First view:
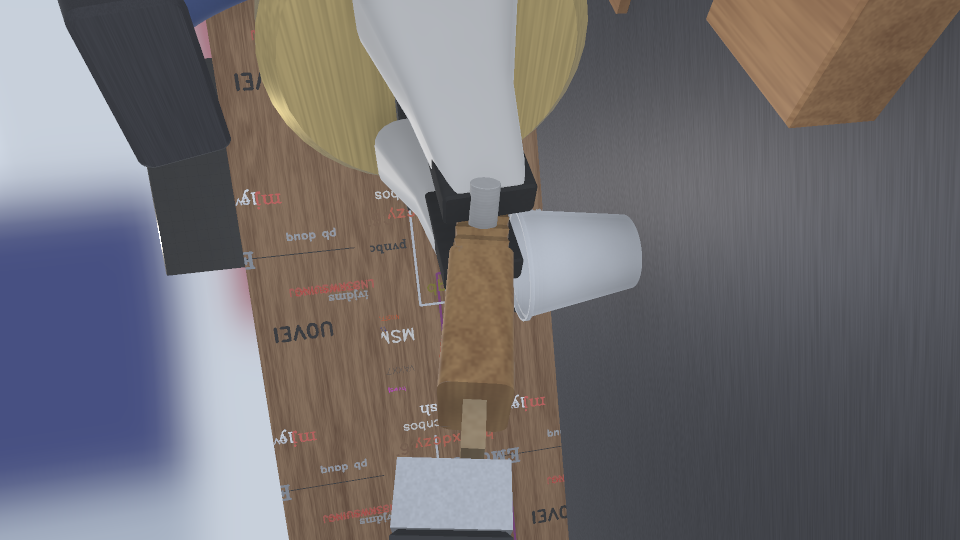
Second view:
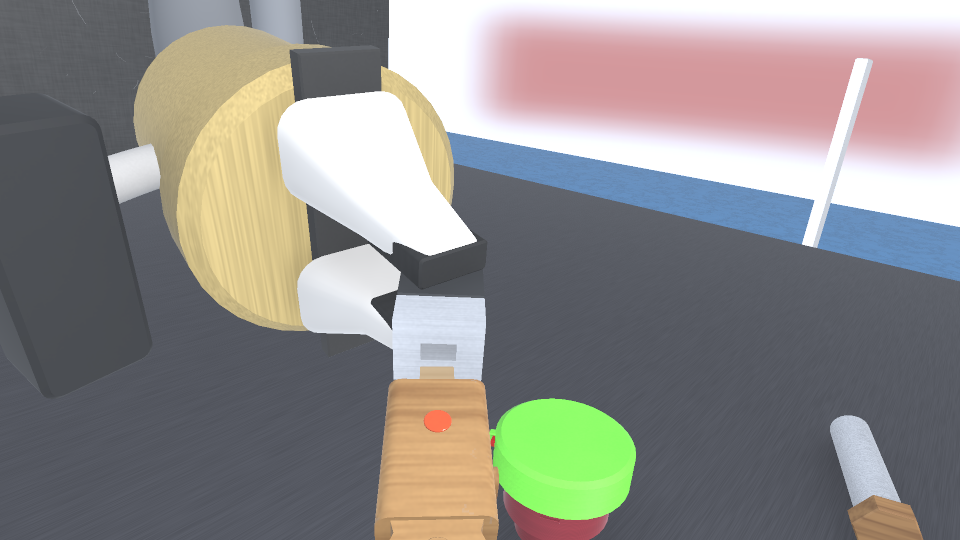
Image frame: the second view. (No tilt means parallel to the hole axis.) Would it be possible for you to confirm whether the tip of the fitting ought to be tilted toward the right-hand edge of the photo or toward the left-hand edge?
It ought to be tilted toward the right-hand edge.

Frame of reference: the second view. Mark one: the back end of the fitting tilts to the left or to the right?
right

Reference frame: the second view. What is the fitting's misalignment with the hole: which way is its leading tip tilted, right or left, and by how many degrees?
Left, 2 degrees

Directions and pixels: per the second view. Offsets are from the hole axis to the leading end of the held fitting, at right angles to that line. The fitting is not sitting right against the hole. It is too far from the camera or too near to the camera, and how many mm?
Too far from the camera, by 2.6 mm.

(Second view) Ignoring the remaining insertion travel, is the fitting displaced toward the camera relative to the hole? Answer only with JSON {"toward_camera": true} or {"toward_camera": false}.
{"toward_camera": false}
